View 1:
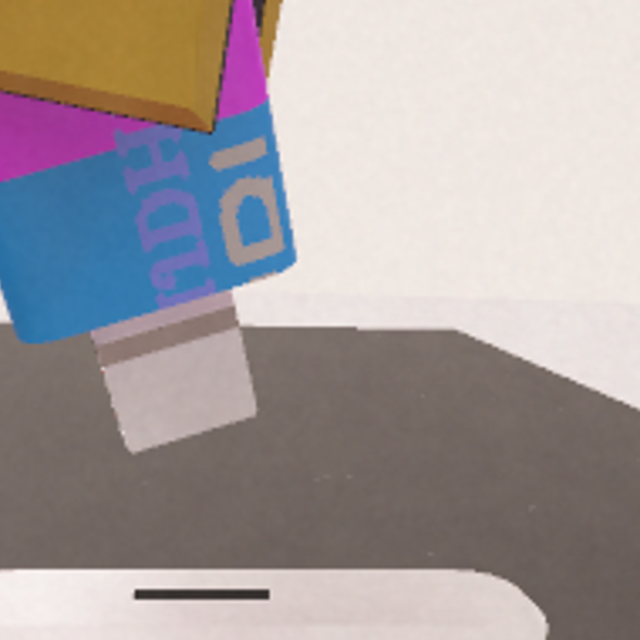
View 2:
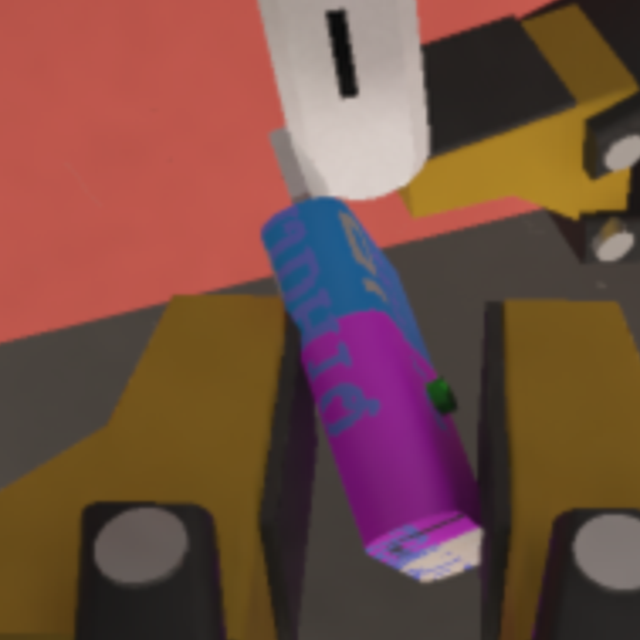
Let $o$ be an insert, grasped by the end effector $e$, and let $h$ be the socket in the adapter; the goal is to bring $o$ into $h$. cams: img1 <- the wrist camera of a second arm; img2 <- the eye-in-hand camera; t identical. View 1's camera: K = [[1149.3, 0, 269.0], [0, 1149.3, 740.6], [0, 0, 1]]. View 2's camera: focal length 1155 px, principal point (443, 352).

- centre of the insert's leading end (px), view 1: (191, 430)
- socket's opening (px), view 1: (201, 594)
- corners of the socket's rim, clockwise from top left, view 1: (134, 589), (270, 589), (270, 599), (132, 599)
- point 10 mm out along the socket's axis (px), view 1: (196, 446)
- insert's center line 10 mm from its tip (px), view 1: (152, 278)
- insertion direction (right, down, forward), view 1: [0.00, 0.85, 0.52]
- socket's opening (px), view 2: (342, 55)
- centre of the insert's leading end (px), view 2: (297, 156)
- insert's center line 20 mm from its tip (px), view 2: (381, 388)
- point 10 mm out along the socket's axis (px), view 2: (358, 144)
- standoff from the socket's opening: 9.6 mm
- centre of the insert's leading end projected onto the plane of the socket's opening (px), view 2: (286, 70)
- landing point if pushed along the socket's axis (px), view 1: (196, 566)
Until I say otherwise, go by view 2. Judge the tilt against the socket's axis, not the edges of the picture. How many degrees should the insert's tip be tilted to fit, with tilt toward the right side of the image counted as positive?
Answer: 10°
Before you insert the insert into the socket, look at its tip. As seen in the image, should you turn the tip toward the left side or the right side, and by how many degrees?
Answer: The right side, 10 degrees
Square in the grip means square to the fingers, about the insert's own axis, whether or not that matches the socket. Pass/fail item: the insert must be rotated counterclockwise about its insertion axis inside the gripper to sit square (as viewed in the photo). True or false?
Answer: False
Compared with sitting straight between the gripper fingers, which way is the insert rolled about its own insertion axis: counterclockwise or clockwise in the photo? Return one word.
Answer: counterclockwise
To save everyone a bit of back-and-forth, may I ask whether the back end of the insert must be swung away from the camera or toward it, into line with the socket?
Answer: Toward
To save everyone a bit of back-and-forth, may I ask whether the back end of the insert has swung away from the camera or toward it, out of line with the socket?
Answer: Away
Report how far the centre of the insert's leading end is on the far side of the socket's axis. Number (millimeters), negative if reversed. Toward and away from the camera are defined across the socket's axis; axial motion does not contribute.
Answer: 0.7
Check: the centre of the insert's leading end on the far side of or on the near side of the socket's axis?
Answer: far side
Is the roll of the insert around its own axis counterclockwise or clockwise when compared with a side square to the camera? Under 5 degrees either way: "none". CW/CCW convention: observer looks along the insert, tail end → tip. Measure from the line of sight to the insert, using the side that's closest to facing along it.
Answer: counterclockwise
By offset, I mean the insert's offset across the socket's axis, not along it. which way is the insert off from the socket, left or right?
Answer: left
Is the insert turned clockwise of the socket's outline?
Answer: No.
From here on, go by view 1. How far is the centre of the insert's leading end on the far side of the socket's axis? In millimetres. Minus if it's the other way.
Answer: 4.7
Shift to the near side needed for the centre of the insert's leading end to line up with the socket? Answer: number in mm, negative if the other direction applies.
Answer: 4.7
